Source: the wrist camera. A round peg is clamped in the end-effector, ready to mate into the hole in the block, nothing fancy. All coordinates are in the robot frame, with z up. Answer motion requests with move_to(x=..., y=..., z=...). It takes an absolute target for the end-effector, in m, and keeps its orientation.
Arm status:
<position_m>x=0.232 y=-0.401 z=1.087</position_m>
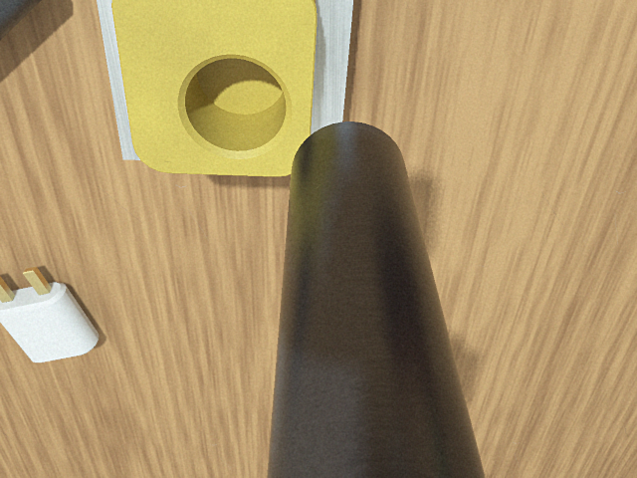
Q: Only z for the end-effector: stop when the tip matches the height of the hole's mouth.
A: move_to(x=0.232, y=-0.401, z=1.050)
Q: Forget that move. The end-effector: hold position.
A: move_to(x=0.232, y=-0.401, z=1.087)
